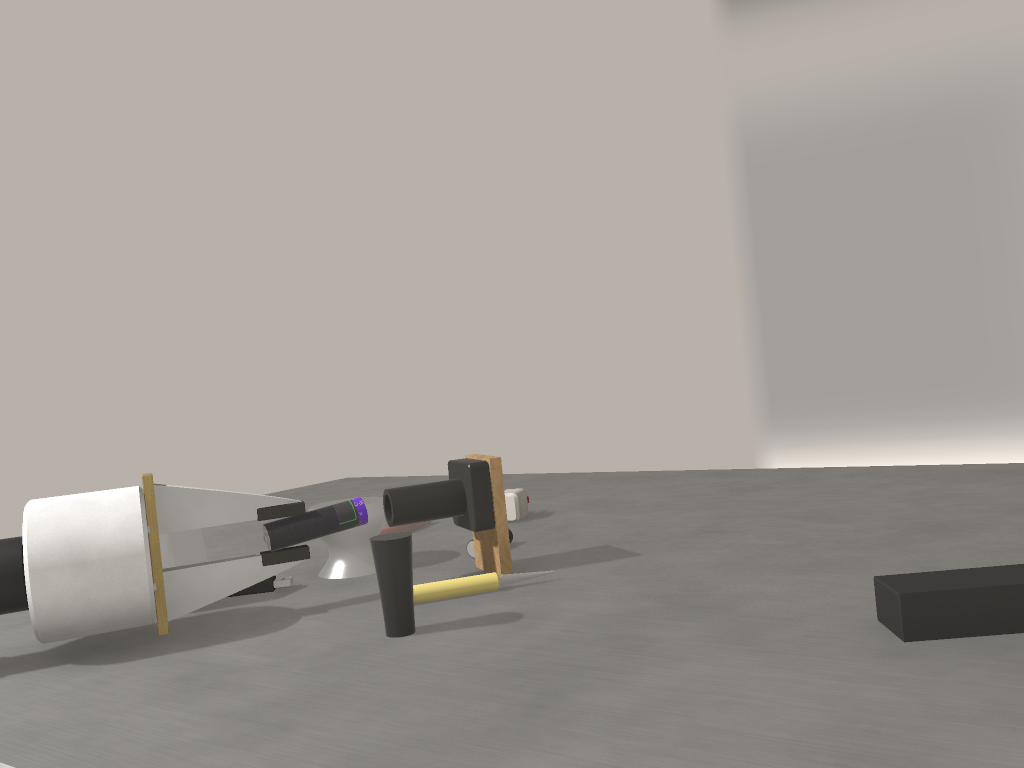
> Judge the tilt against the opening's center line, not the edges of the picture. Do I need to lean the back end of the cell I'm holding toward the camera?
No.

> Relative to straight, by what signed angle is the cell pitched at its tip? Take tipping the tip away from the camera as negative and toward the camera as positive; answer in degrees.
-3°

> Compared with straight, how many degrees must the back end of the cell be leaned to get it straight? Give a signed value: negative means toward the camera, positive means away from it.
+3°

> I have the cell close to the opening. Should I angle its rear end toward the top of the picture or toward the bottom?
Top

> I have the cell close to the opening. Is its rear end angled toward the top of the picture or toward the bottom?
Bottom

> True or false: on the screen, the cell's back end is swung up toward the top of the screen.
False
